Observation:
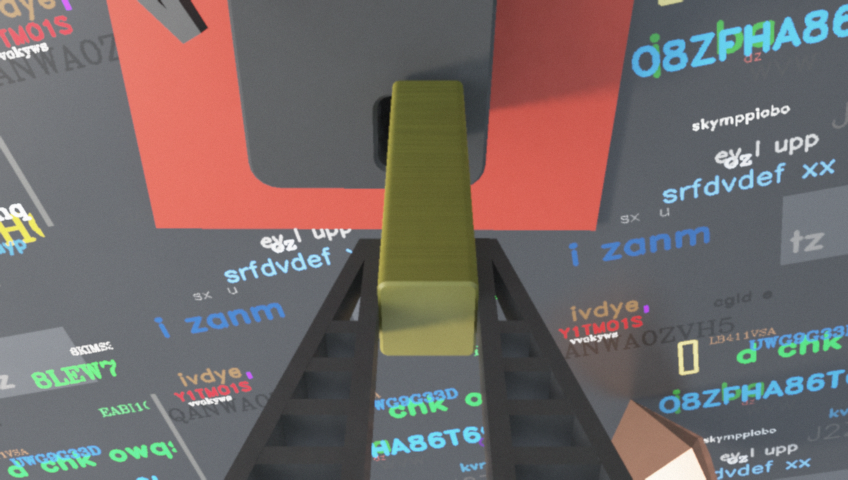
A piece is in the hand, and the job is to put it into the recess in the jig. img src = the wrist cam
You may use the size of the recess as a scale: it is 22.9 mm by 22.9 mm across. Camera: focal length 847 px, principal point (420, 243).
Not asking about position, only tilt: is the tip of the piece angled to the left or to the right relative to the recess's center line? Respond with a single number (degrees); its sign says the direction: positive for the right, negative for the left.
1
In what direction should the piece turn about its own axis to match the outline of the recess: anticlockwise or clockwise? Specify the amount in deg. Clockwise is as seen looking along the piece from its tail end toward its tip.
Clockwise, 1 deg
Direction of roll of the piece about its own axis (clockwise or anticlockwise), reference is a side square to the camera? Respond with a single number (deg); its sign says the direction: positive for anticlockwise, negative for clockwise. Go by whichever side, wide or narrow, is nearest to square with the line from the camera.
0
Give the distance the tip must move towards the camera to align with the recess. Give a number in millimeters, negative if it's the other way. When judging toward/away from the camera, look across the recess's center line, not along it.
-8.5
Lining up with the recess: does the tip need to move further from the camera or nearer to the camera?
Further
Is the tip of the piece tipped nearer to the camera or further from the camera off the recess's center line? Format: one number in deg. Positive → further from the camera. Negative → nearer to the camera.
1
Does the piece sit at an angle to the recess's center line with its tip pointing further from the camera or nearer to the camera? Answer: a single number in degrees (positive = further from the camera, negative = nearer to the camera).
1
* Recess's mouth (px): (418, 134)
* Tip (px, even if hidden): (427, 111)
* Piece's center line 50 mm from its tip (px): (427, 213)
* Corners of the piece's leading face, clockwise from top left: (394, 81), (460, 81), (459, 139), (396, 139)
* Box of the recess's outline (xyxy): [376, 98, 460, 169]
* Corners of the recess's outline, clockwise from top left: (376, 98), (460, 98), (457, 169), (378, 169)
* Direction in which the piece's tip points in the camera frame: [0.01, -0.59, 0.81]
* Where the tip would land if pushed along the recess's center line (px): (427, 107)
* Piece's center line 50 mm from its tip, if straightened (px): (430, 216)
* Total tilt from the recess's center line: 1 deg
